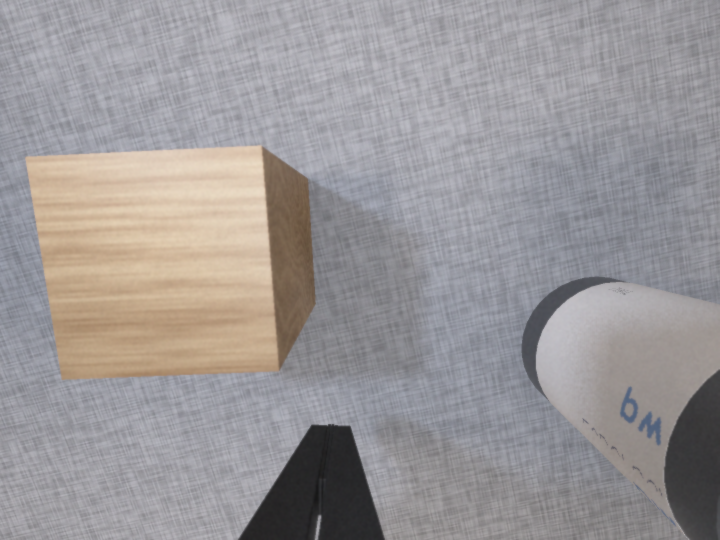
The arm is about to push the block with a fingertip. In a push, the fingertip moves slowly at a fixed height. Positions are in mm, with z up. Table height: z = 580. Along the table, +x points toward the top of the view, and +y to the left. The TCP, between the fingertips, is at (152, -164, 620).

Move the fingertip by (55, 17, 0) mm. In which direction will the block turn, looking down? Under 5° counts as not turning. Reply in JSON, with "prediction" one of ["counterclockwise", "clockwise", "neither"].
{"prediction": "counterclockwise"}

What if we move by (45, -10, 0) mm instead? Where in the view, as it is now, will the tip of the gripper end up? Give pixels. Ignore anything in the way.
(358, 322)

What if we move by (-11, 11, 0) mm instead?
(301, 466)

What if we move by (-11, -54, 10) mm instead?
(483, 486)
